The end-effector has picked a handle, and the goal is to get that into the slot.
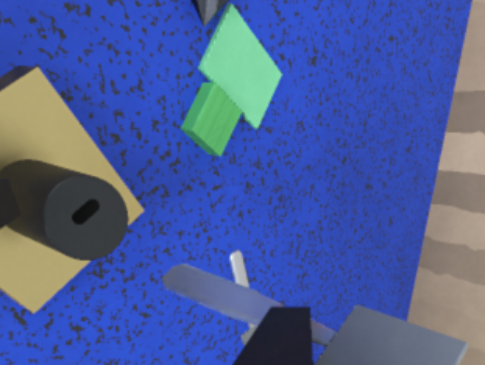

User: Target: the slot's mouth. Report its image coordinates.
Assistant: (86, 211)

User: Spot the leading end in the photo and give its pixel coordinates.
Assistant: (169, 274)

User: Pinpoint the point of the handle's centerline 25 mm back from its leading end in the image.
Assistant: (209, 289)

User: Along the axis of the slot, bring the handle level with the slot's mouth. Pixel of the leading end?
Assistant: (92, 242)

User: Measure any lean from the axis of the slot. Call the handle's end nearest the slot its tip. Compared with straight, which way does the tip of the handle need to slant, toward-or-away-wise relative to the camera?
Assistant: Toward the camera

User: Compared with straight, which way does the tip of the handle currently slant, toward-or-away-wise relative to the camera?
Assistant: Away from the camera

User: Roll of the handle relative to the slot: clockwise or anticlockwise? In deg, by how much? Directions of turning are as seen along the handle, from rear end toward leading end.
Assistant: 0°

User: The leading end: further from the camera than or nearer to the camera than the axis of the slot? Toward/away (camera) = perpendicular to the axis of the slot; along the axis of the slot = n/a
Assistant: Further

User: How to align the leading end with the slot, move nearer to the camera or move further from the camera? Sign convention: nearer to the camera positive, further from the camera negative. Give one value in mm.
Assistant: 8.0

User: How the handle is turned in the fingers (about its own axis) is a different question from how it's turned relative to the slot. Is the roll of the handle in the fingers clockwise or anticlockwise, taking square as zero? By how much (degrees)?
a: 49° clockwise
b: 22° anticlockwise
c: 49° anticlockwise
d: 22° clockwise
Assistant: b

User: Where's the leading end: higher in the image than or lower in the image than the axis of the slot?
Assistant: Lower

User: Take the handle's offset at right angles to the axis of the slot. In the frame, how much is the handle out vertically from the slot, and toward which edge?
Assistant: 12.3 mm, toward the bottom edge
